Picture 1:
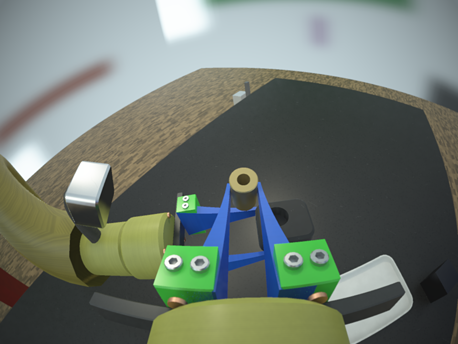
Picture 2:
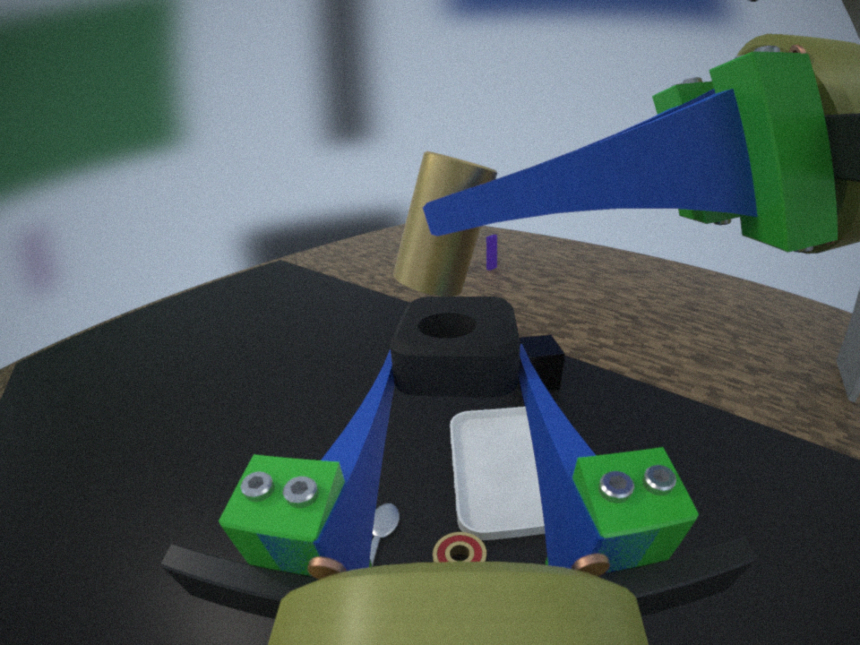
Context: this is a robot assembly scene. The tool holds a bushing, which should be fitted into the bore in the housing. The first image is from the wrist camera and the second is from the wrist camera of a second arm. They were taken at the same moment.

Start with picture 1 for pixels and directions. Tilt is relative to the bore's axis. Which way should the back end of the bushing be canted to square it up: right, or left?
It should be canted left.
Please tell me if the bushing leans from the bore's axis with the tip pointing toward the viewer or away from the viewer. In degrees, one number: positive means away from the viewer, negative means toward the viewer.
17.1
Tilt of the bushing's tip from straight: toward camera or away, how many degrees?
Away, 17.1°
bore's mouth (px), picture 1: [276, 216]
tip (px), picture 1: [244, 199]
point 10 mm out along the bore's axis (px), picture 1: [277, 208]
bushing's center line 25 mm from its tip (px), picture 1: [243, 183]
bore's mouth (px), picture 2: [447, 324]
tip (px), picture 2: [427, 281]
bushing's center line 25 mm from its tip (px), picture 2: [456, 178]
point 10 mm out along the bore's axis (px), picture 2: [446, 294]
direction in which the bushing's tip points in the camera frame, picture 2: [-0.25, 0.88, 0.40]
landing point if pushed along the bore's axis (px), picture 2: [432, 362]
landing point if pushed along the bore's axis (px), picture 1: [246, 218]
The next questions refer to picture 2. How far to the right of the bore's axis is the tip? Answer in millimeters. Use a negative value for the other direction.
-4.8
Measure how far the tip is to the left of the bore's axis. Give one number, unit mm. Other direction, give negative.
4.8
